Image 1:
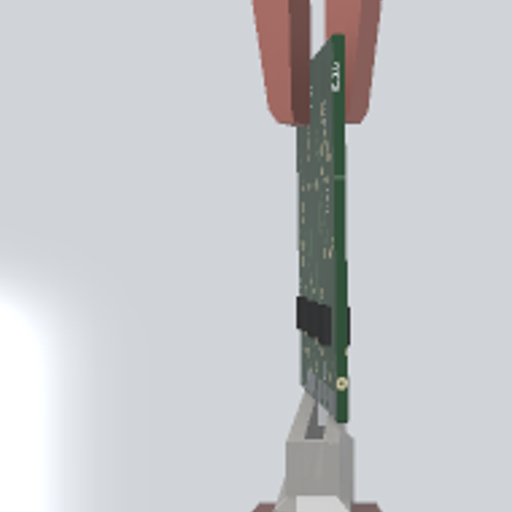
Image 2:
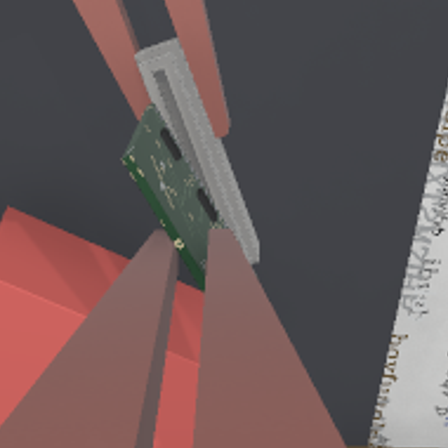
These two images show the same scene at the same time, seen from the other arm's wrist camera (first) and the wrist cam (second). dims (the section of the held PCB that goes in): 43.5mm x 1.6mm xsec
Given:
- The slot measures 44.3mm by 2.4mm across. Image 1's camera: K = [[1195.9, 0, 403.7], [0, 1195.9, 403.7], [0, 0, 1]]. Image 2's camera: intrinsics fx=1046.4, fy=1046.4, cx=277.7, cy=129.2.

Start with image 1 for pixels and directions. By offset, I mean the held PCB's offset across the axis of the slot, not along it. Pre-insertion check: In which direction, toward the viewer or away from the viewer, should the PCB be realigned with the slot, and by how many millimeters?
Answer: Toward the viewer, 5.0 mm
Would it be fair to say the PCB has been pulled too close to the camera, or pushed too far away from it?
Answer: pushed
